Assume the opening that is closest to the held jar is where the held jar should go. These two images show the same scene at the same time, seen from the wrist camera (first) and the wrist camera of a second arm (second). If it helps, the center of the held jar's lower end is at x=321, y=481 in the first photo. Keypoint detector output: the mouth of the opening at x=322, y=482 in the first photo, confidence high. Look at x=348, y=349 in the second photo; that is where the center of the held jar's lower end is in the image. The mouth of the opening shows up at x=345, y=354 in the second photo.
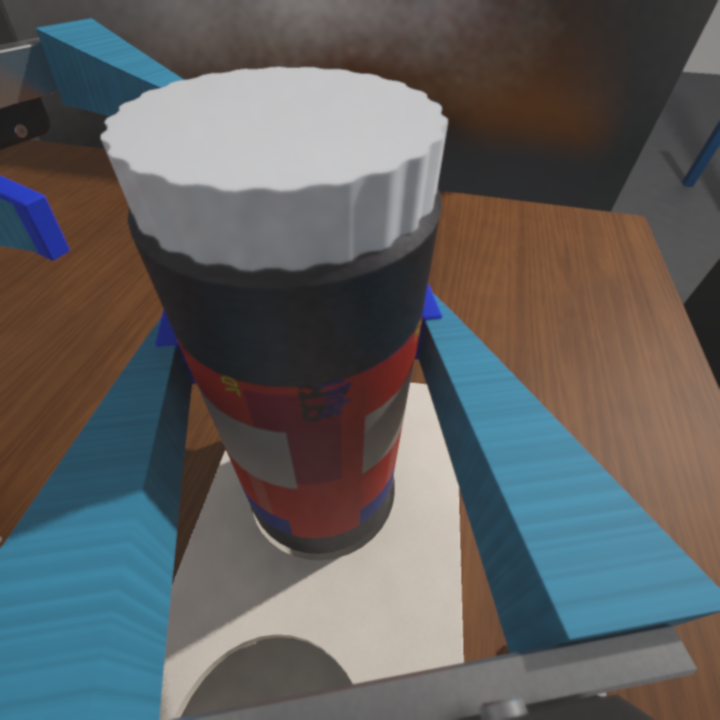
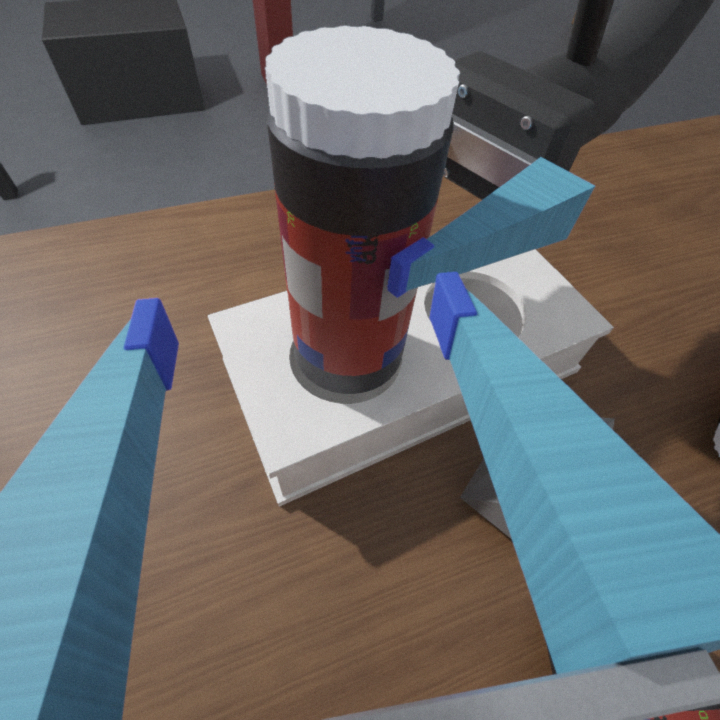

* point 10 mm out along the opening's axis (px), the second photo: x=346, y=343
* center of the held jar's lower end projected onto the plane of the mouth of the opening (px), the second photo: x=348, y=354
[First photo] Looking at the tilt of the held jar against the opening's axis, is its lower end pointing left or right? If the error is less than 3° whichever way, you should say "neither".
neither
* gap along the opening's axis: 4.5 mm
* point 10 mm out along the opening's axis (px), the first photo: x=321, y=472
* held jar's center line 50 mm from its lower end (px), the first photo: x=313, y=414
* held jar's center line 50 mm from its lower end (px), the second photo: x=351, y=284
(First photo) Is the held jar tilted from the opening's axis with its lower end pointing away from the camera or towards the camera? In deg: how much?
0°
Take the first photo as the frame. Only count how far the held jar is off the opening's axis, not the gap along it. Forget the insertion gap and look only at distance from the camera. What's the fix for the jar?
Move it away from the camera.
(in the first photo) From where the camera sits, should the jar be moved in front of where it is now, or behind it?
behind
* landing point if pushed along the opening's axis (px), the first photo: x=321, y=485
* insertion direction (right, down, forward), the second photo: [-0.05, 0.57, 0.82]
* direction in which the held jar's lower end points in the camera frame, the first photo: [-0.01, 0.67, 0.74]
